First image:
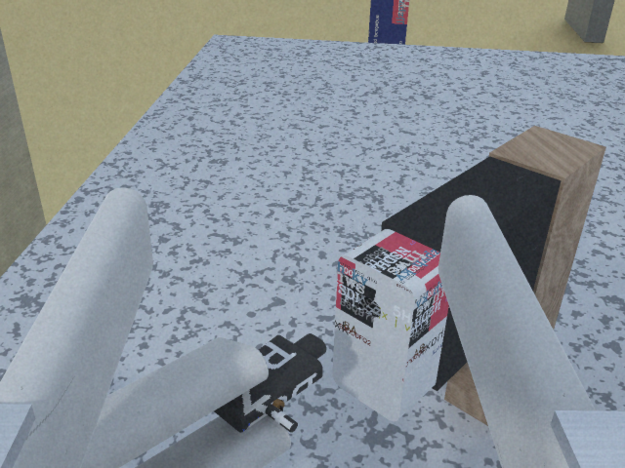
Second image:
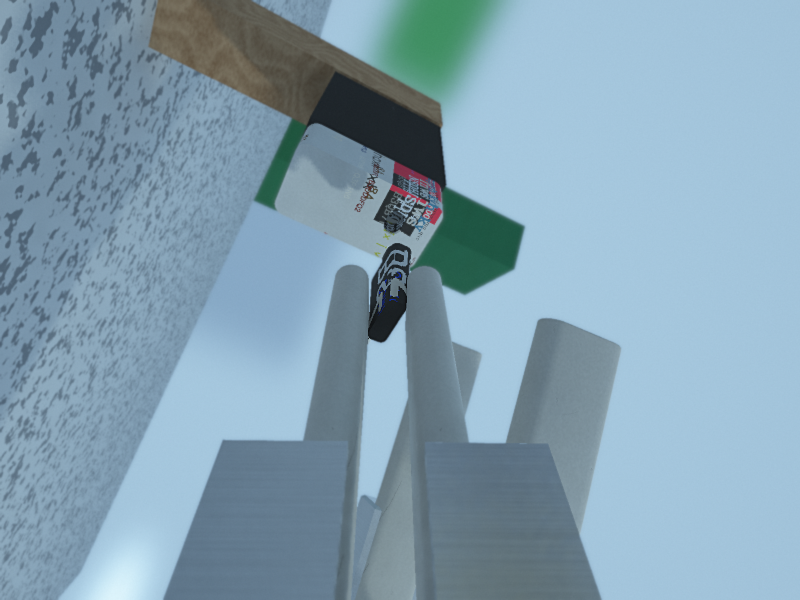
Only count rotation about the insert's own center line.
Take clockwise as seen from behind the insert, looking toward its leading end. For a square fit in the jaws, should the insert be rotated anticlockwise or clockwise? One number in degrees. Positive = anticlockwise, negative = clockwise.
+25.1
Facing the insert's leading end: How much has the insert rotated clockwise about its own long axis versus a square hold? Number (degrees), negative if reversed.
-25.1
